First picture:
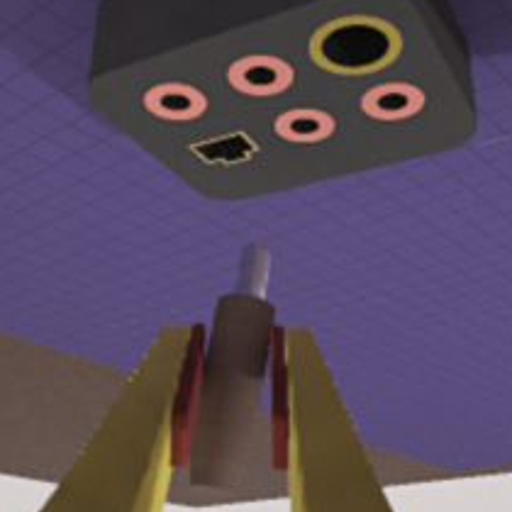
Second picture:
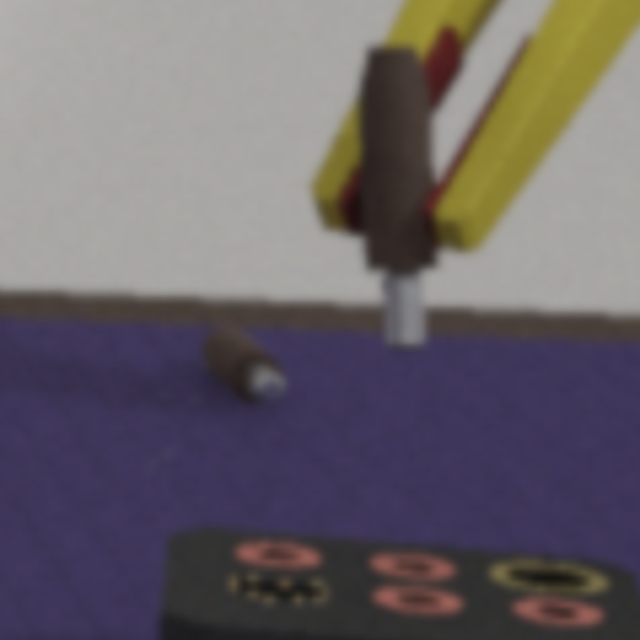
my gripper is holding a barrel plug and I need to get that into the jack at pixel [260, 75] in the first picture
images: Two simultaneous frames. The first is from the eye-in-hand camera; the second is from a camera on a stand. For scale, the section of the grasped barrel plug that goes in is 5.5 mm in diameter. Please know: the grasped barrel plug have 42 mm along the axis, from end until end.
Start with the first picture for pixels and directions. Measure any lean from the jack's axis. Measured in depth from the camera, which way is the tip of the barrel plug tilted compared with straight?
Away from the camera

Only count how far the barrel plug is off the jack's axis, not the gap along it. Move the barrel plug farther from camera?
No

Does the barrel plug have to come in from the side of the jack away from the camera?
Yes

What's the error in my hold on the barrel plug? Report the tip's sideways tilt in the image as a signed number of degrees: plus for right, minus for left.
9°

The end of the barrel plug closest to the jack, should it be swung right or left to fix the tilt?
It should be swung left.

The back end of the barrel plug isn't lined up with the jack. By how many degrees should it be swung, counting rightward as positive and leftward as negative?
+9°
